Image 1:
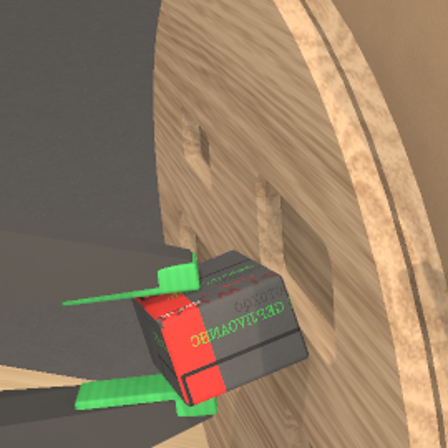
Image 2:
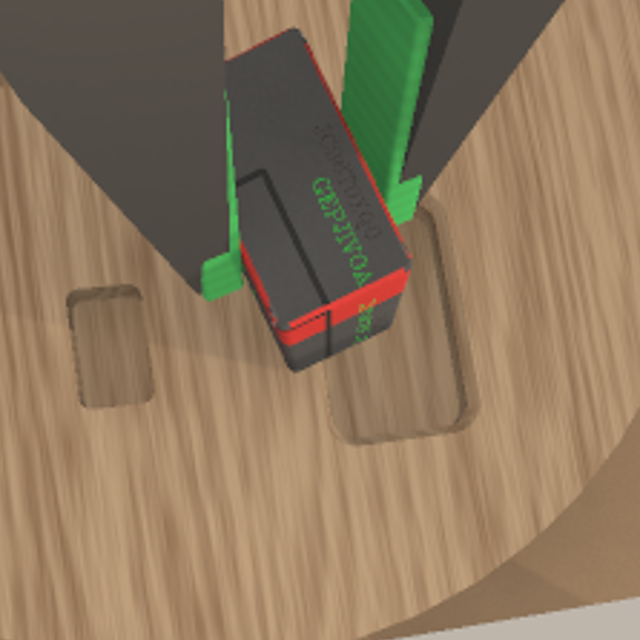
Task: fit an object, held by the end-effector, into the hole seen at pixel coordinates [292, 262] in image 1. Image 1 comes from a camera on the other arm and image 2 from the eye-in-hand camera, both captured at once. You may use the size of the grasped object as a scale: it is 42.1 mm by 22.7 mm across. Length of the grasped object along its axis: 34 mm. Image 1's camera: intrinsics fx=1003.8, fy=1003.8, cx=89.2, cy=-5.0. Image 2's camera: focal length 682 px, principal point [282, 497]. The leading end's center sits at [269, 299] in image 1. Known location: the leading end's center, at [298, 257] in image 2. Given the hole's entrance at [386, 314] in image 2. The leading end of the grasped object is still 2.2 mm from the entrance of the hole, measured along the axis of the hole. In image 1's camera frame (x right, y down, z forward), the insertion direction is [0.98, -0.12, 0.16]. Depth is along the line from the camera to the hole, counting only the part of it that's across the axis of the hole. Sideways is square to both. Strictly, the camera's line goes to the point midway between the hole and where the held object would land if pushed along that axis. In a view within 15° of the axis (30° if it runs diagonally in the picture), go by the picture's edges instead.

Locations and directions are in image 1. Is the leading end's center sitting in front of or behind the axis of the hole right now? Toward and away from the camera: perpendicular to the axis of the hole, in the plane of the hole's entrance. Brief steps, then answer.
Image 1: leading end at [269, 299], hole at [292, 262]
Image 2: leading end at [298, 257], hole at [386, 314]
Let g be the gap along the axis, d the offset away from image 1's camera, and s the offset downward in image 1
s ≈ 8.1 mm
In image 1 it looks 8.1 mm out along the axis: 0.95 g + 0.3 d = 8.1
In image 2 it looks -21.1 mm across the axis (right is positive): -0.96 d - 0.28 s = -21.1
Solving: g = 2.3 mm, d = 19.6 mm
Answer: Behind
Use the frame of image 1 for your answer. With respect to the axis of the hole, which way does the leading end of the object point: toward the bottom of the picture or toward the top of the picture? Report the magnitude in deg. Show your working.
Leading end at [269, 299]
30 mm back along its center line: [169, 339]
If it were straight, that would be at [164, 318]
The difference has a component of 22.0 px toward the bottom of the picture
At about 3.9 px/mm, that's 22.0 / 3.9 = 5.6 mm
Its tail end leans asin(5.6 / 30) = 11° that way, so its leading end points toward the top of the picture
Answer: Up, 11°
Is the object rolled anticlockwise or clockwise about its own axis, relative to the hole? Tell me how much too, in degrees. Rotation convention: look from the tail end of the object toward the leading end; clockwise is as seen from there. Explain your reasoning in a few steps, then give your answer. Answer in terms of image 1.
Across its leading end, its midline runs from [257, 262] to [282, 336]
Matched to the hole, that would run from [261, 265] to [278, 332]
So it's rolled about 16° anticlockwise
Answer: Anticlockwise, 16°
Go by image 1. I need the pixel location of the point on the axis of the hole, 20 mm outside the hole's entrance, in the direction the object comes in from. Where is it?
[218, 275]
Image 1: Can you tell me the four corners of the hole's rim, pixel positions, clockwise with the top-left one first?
[257, 176], [328, 251], [333, 364], [262, 271]
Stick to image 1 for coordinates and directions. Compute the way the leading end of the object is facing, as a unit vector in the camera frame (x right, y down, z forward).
[0.93, -0.31, 0.17]
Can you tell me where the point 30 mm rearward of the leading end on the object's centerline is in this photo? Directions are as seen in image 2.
[290, 188]
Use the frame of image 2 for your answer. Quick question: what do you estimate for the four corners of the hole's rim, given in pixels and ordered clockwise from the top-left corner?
[299, 209], [434, 196], [474, 420], [336, 439]
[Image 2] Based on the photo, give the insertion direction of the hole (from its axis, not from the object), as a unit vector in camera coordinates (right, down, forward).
[-0.11, 0.10, 0.99]
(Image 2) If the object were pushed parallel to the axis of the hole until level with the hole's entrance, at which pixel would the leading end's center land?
[297, 262]
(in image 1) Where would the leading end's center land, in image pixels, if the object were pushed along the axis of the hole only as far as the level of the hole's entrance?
[277, 297]
